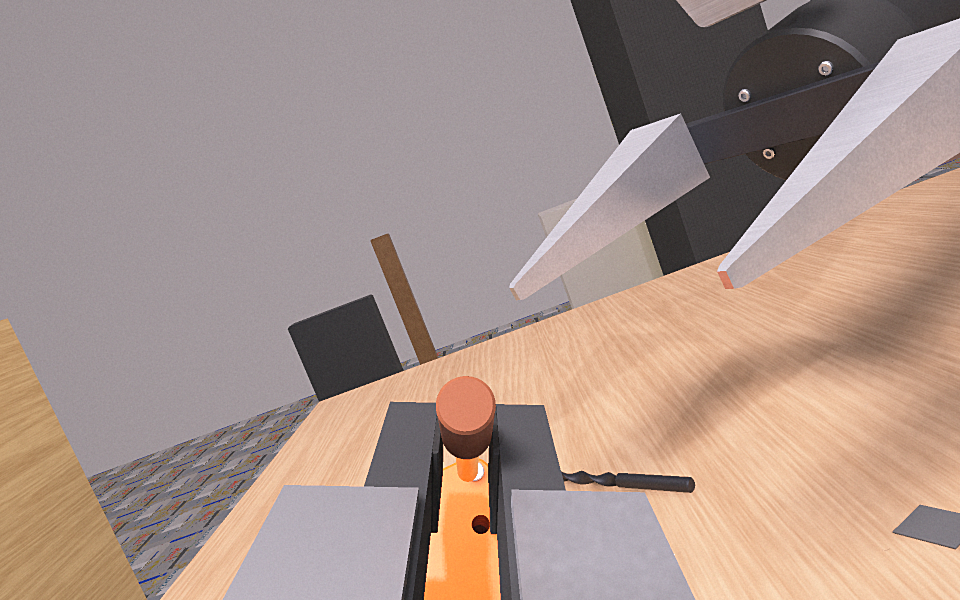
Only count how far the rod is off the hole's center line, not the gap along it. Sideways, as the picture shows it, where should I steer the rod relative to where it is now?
Further right
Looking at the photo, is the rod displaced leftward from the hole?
Yes
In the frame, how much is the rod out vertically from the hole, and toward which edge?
7 mm, toward the top edge
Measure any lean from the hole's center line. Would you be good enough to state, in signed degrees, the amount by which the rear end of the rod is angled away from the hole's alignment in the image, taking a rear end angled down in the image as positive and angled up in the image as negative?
+4°
